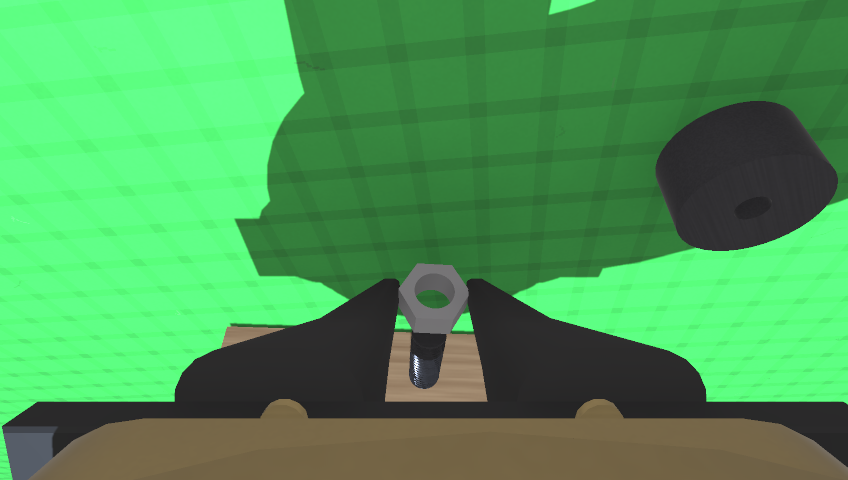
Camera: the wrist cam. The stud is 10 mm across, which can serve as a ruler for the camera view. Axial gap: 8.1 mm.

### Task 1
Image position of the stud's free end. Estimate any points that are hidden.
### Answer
(429, 332)

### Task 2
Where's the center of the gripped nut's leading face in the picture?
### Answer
(431, 306)

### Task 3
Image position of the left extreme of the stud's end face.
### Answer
(412, 330)

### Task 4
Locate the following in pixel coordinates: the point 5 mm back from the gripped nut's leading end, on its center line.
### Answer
(433, 297)

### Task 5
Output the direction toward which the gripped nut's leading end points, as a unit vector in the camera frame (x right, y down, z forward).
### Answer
[-0.08, 0.58, 0.81]

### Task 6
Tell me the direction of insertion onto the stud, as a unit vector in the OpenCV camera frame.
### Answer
[-0.06, 0.61, 0.79]

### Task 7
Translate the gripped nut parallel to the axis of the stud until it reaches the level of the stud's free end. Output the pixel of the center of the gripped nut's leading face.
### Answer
(429, 321)

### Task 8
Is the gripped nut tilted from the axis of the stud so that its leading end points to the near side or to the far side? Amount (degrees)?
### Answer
far side, 2°

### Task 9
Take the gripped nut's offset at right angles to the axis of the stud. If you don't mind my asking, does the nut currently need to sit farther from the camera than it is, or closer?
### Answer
closer
